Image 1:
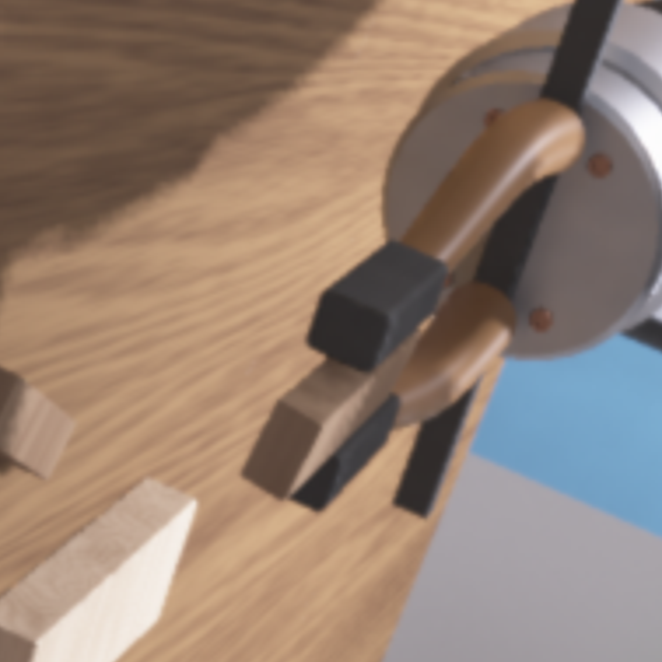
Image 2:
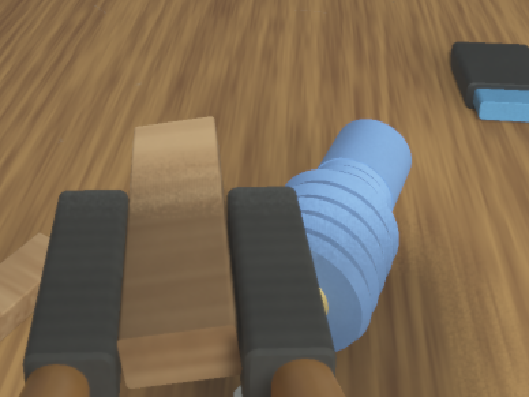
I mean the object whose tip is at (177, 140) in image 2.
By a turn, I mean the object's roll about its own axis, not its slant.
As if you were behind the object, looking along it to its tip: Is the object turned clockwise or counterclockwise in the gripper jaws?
Counterclockwise
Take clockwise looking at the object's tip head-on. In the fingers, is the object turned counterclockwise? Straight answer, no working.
No
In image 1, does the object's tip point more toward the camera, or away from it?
Toward
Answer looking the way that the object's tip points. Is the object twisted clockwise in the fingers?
No
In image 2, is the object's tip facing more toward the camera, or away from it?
Away
